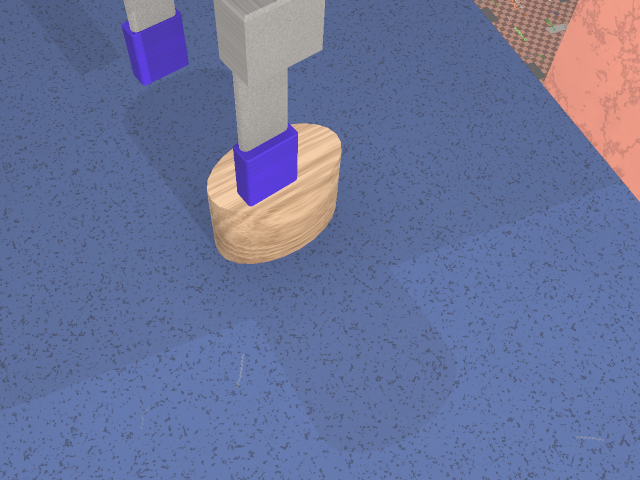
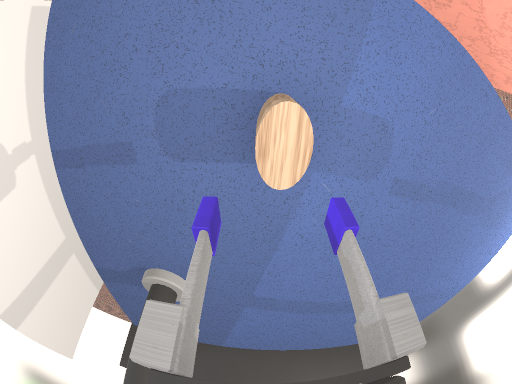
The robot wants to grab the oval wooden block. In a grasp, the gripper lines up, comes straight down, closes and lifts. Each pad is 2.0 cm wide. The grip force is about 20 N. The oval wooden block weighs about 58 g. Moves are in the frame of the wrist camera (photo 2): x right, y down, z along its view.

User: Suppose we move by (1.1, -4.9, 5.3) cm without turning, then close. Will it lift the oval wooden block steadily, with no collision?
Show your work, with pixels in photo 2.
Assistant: Open fingertips: (243, 149) and (317, 151)
Their height above the table: 1.0 cm
Way in: clear.
The fingers overlap it by 3.5 cm from their tips.
Width at the pads: 3.9 cm
Once gripped, the pads press on it about 5° from head-on.
Weight: about 58 g
Center of mass: (281, 138), 1.5 cm horizontally from the middle of where it's gripped
The pads can hold that.
Answer: Yes
